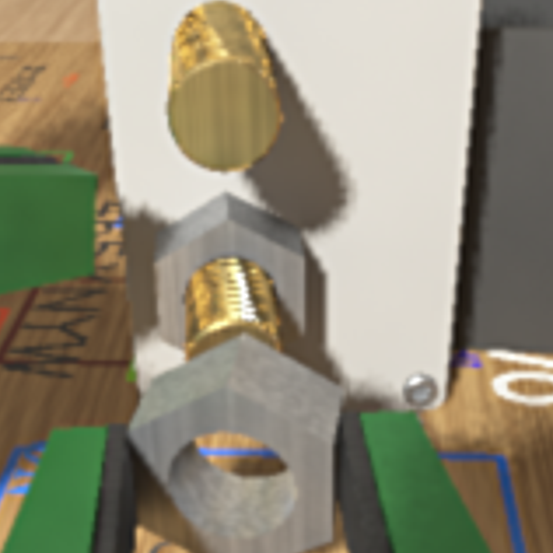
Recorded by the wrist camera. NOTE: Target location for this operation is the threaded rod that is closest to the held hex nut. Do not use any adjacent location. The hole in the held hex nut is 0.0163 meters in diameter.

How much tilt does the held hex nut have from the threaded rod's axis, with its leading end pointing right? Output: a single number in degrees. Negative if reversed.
12
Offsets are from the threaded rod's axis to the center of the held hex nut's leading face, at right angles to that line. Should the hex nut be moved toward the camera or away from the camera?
away from the camera
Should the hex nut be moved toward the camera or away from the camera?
away from the camera
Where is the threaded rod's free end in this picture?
[234, 365]
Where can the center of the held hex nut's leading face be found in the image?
[249, 429]
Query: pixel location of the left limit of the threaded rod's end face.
[188, 368]
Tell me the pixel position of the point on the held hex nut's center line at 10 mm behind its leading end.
[236, 471]
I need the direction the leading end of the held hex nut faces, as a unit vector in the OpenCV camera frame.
[0.15, -0.58, 0.80]
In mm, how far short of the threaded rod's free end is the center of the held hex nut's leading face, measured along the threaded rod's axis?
24.6 mm
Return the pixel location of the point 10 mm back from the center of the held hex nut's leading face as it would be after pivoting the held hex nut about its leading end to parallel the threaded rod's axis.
[252, 471]
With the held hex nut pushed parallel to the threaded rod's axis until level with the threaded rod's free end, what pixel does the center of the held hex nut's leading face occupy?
[243, 343]
